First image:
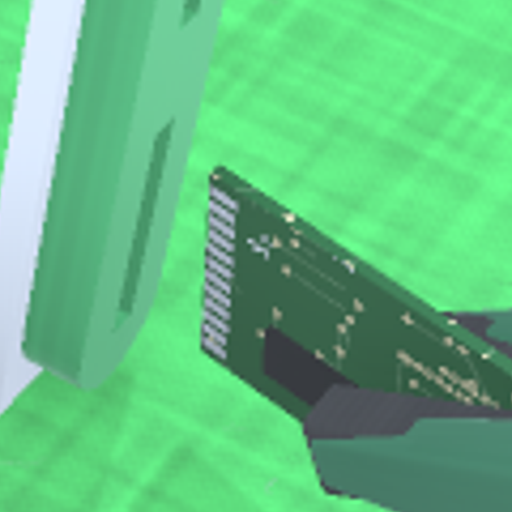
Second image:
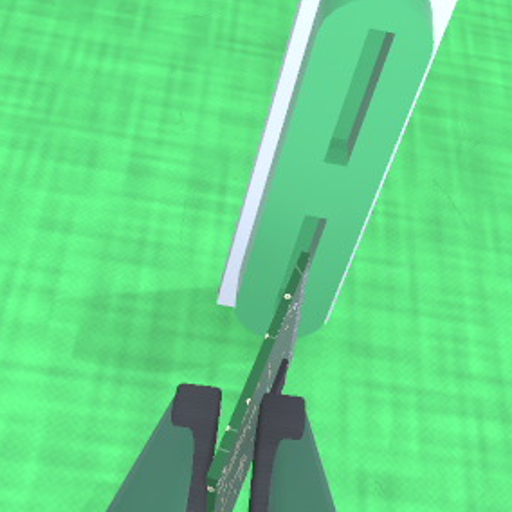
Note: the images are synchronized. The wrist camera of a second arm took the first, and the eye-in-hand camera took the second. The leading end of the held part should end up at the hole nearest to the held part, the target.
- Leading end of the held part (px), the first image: (209,259)
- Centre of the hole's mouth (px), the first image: (142,227)
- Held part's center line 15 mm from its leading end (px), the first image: (313,332)
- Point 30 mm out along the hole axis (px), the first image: (390,353)
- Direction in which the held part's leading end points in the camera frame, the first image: [-0.65, -0.56, 0.52]
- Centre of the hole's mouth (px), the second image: (298,268)
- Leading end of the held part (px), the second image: (297,305)
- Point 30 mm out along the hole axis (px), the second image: (286,420)
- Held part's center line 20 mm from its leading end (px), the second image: (260,395)
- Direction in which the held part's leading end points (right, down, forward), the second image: [0.28, -0.54, 0.79]
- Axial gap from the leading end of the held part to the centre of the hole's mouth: 8.0 mm
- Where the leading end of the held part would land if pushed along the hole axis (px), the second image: (299,268)
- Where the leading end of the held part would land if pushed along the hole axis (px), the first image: (144,226)

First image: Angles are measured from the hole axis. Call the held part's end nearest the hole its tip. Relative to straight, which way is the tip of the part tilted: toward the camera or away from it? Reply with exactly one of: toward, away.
away

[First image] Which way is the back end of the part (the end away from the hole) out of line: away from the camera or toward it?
Toward it

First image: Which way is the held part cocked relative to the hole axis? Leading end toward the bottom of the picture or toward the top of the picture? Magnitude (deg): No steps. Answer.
7° up

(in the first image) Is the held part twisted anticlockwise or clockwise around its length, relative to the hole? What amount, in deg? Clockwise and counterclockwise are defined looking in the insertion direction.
7° anticlockwise

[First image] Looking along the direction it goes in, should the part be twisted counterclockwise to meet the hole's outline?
No.

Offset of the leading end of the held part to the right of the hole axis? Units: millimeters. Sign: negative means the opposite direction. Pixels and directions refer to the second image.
0.3
